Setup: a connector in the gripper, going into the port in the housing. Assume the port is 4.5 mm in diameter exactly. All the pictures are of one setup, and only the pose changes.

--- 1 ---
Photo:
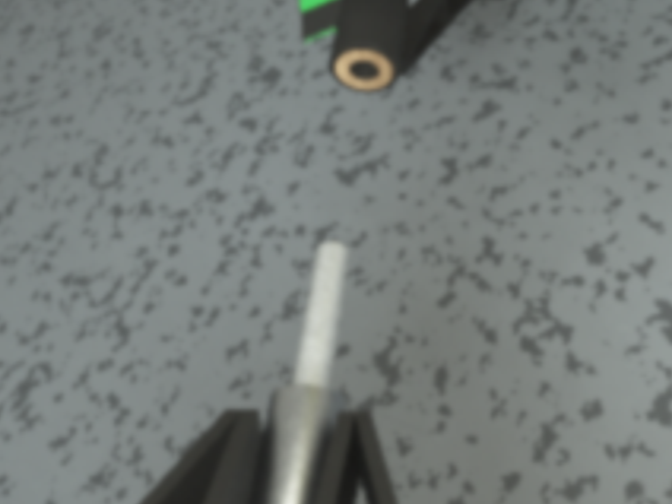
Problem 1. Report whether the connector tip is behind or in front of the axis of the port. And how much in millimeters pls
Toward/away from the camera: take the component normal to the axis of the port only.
0.0 mm

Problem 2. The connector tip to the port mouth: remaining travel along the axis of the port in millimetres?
28.9 mm

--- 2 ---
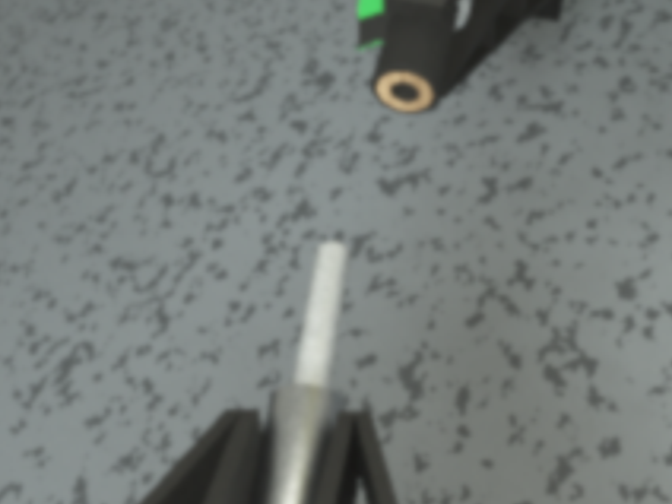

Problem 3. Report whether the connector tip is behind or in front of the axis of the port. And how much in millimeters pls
In front, 2.5 mm

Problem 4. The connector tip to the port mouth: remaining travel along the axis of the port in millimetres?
28.6 mm

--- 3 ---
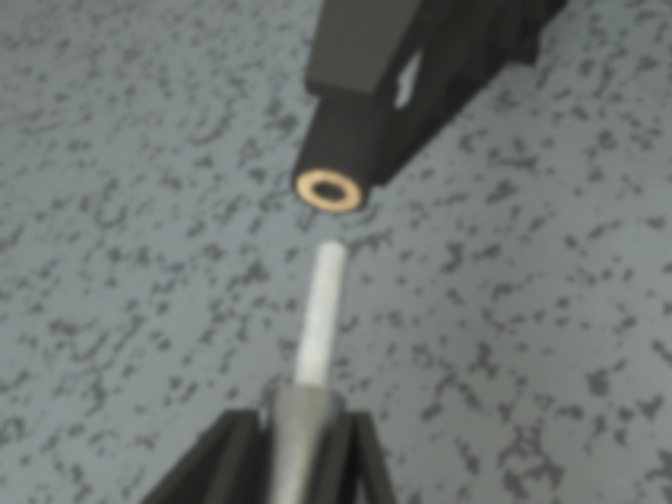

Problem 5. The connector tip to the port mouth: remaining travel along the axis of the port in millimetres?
7.8 mm

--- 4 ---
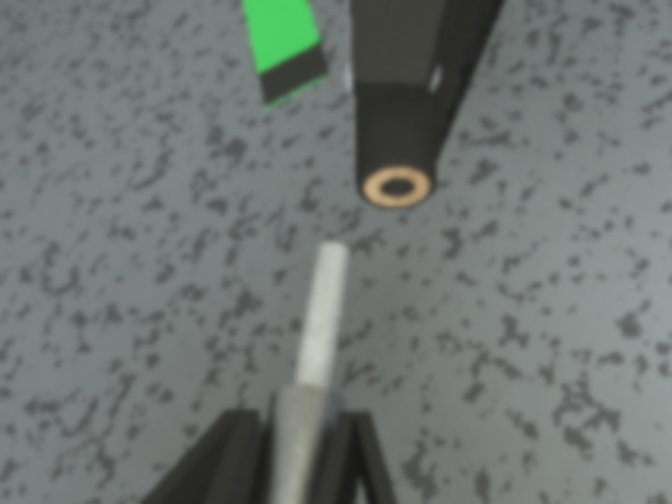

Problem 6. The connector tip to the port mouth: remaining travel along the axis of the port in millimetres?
7.8 mm

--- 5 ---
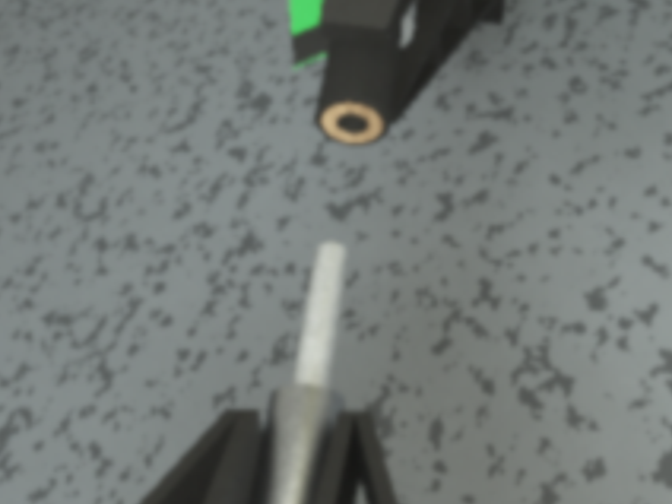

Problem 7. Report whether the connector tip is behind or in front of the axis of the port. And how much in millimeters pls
In front, 0.1 mm

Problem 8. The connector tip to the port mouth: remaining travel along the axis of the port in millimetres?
19.1 mm

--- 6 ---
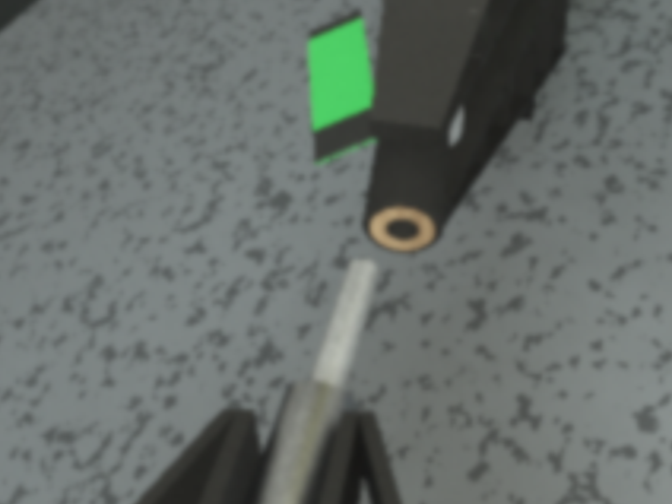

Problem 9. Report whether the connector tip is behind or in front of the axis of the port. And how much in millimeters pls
Behind, 0.8 mm

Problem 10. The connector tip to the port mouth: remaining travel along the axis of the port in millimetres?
5.6 mm
